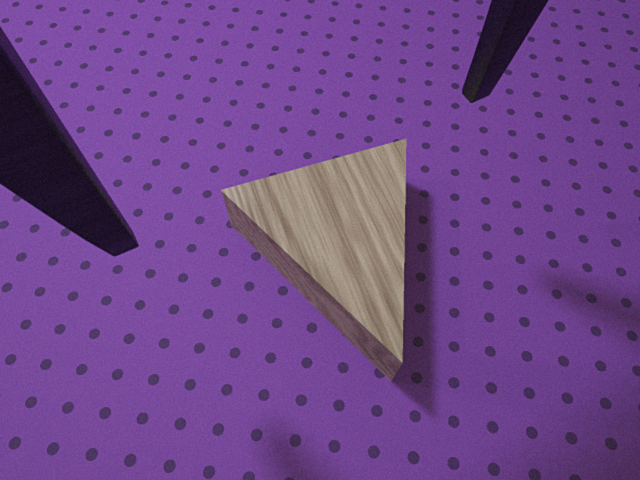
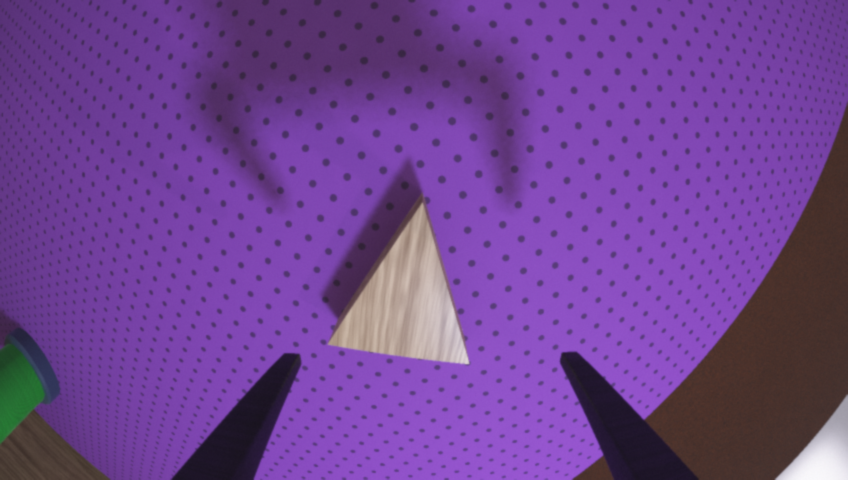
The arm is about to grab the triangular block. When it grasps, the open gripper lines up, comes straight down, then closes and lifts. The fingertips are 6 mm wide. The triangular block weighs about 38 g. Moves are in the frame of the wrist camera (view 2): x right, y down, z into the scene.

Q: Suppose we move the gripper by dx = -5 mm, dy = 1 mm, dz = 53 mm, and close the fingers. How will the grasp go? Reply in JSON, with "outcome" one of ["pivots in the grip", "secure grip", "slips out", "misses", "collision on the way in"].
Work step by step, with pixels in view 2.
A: Open fingertips: (325, 327) and (512, 327)
Their height above the table: 15 mm
Way in: clear.
The fingers overlap it by 10 mm from their tips.
Width at the pads: 62 mm
Once gripped, the pads press on it about 25° from head-on.
Weight: about 38 g
Center of mass: (406, 299), 16 mm horizontally from the middle of where it's gripped
The pads can hold that.
Answer: {"outcome": "secure grip"}
